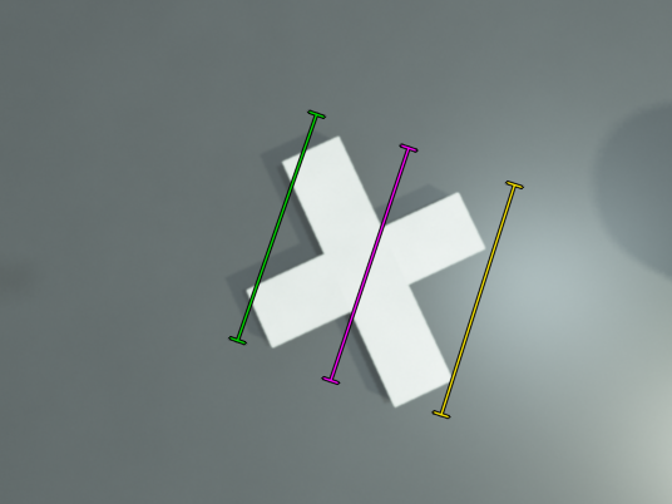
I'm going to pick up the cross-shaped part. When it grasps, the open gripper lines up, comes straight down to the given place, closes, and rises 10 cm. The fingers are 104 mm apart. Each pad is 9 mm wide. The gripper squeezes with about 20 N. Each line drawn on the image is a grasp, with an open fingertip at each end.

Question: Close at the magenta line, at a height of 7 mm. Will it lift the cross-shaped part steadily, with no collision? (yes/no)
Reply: yes
